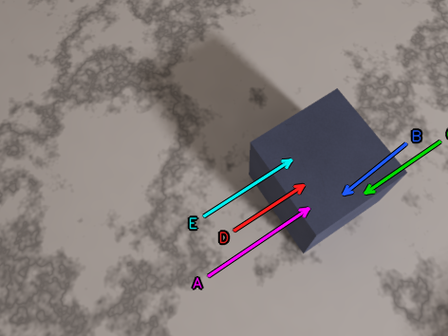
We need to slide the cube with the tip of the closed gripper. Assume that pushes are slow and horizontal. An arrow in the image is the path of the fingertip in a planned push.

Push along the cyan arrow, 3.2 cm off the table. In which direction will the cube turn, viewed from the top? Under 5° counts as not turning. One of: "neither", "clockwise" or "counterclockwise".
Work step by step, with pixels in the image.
The push goes from (204, 215) to (290, 160).
In the image, it goes mostly right.
The center of mass is at (319, 173). Projected to the push's height, it's at (321, 169).
The push's line passes above the center of mass.
Pushing right, above the center of mass, turns it clockwise.
Answer: clockwise
